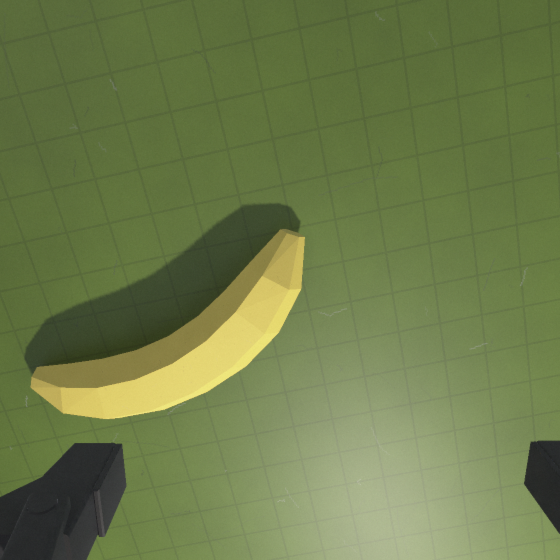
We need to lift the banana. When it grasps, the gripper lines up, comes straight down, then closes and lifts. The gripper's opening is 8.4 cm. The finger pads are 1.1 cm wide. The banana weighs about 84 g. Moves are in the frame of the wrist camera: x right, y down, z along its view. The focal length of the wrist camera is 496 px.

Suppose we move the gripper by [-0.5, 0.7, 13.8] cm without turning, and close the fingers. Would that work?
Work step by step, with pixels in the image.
Open fingertips: [203, 373] and [375, 372]
Their height above the table: 1.4 cm
Way in: a finger hits the banana at [192, 392].
Answer: No

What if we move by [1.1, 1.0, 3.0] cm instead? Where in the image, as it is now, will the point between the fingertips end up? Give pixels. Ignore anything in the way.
[356, 457]

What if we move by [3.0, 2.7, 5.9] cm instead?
[401, 480]
